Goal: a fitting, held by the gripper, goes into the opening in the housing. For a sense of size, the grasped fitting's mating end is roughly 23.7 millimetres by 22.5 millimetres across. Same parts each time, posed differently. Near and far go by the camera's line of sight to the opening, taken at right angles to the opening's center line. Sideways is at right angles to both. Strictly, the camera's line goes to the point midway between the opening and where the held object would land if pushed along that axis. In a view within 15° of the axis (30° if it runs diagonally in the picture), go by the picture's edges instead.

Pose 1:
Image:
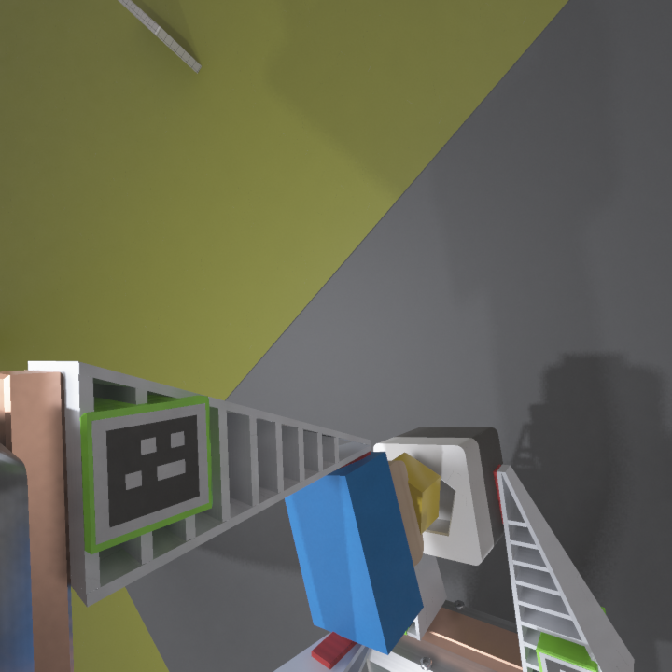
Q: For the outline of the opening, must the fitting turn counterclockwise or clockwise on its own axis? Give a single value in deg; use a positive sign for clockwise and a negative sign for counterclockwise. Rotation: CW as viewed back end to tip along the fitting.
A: 3

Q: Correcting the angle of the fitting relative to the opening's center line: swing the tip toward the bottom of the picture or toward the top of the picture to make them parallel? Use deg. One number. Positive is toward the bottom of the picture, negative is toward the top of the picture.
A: 4
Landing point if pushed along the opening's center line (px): (417, 483)

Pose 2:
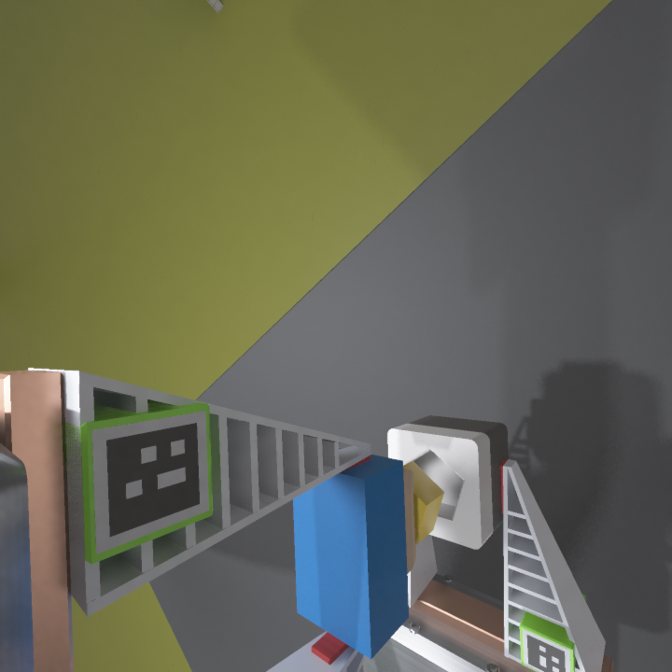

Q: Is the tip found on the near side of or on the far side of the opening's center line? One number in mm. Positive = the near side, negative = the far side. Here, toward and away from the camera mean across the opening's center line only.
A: 0.0

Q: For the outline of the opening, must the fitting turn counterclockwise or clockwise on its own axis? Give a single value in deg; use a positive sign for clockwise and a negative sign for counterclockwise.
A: 0

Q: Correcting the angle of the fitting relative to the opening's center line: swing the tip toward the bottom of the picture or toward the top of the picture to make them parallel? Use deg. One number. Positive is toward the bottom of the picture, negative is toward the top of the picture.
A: 0
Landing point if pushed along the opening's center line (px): (430, 484)

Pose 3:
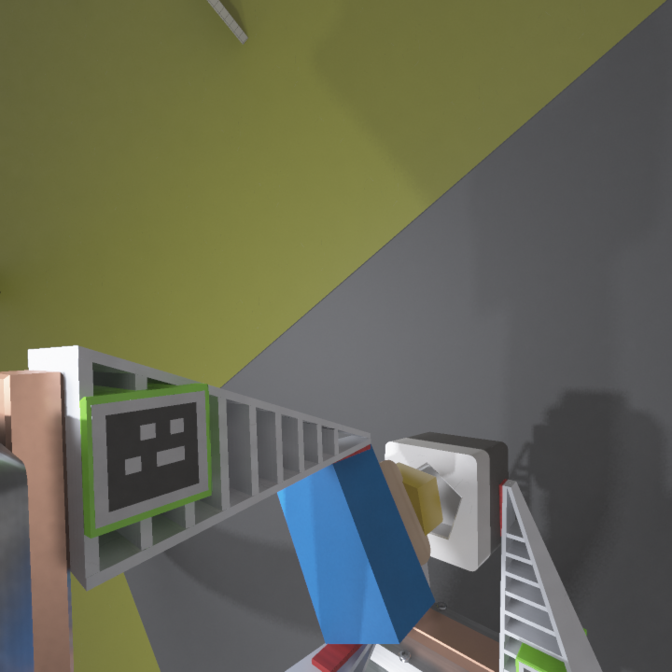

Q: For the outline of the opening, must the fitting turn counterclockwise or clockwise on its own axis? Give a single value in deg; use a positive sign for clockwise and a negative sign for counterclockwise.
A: 26

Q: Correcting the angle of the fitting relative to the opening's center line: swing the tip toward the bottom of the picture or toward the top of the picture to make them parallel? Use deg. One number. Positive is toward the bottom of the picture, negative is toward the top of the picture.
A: 4
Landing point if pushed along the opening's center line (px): (425, 490)

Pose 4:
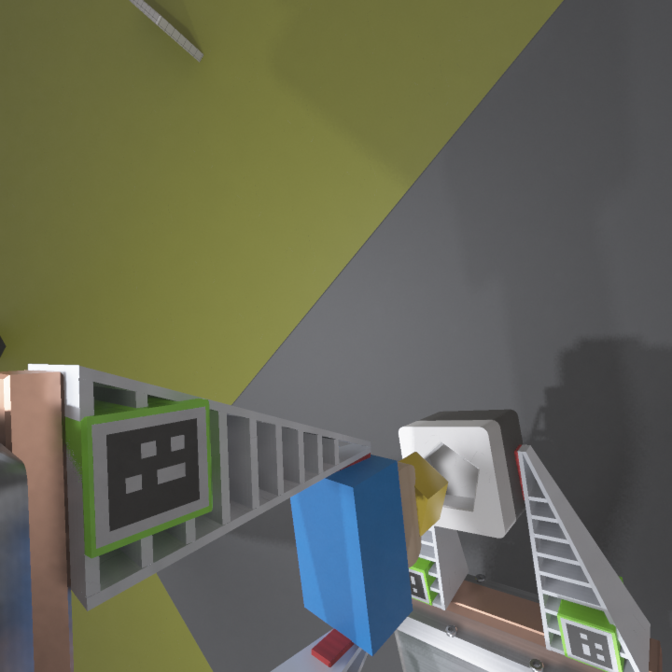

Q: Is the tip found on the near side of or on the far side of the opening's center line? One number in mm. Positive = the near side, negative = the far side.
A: -0.3

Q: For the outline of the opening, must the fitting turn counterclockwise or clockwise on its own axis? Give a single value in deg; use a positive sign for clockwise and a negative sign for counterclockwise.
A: -7

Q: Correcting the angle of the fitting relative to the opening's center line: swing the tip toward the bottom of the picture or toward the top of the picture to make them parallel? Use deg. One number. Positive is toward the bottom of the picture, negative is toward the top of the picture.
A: 2
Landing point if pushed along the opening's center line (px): (440, 470)

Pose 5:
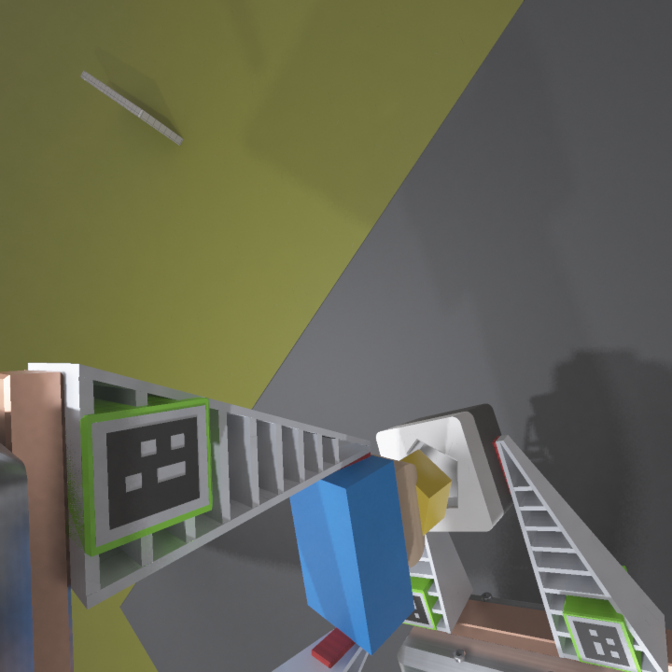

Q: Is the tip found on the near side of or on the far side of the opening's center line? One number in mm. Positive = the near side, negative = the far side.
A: 2.7

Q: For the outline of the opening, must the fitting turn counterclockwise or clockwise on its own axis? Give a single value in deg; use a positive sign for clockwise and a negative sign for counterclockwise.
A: -15

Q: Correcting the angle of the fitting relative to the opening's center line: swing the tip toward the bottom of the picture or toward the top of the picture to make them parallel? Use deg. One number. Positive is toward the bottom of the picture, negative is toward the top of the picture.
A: 2
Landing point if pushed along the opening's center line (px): (434, 475)

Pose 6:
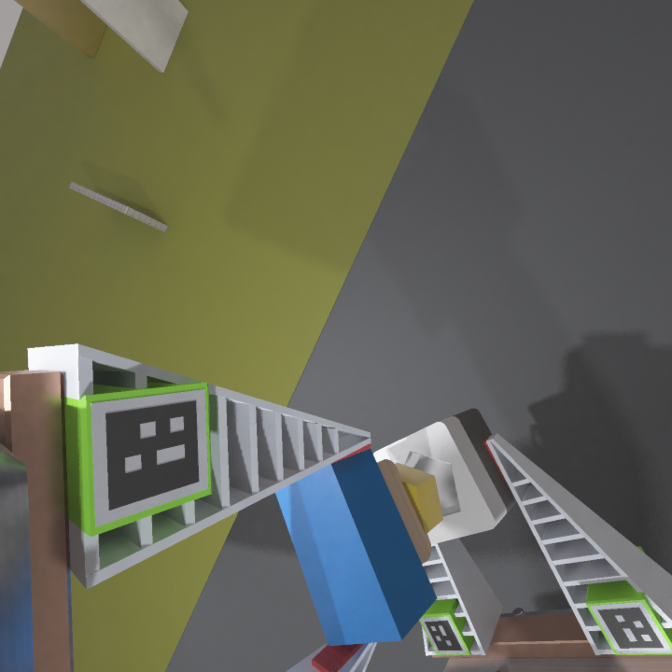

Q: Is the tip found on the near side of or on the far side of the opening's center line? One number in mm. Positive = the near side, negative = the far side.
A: -0.3

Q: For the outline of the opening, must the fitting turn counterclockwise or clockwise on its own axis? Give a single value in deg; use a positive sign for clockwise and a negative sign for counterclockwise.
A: 0
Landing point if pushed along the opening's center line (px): (426, 486)

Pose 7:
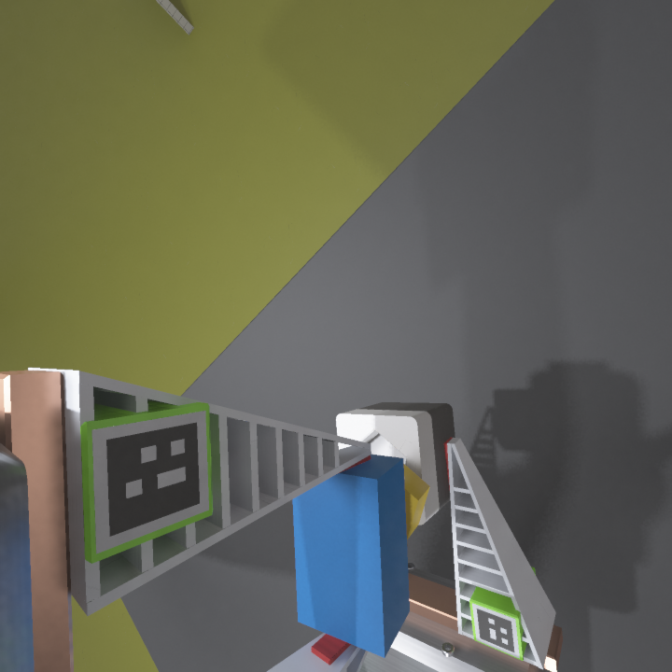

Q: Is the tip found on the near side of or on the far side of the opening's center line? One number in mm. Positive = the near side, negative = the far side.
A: 4.7

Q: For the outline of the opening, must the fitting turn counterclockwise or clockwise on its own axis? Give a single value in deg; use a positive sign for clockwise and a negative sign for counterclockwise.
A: -3

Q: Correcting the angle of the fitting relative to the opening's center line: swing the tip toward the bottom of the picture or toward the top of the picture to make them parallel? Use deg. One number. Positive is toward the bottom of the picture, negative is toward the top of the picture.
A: 5
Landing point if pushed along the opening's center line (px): (401, 489)

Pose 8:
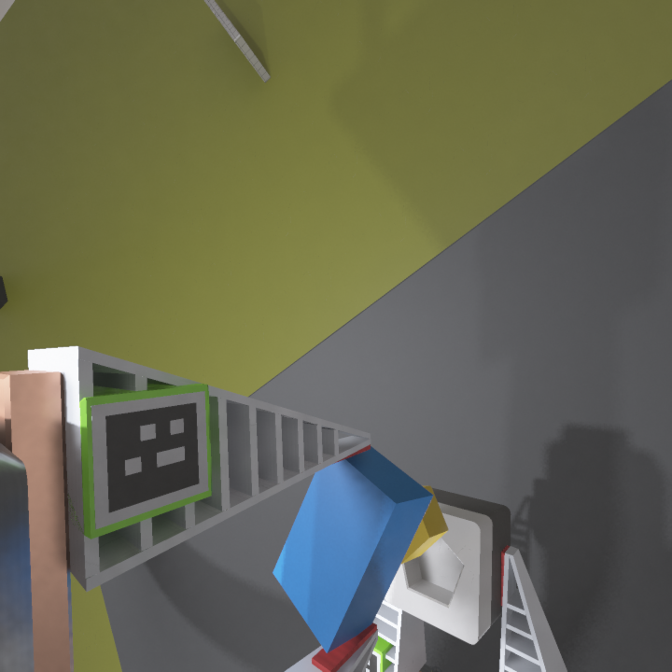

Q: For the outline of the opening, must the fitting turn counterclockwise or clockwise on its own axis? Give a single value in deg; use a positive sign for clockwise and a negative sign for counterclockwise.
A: -23

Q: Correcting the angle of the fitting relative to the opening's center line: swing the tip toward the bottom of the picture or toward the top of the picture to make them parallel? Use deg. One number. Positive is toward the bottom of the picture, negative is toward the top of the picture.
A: -2
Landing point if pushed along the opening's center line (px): (430, 510)
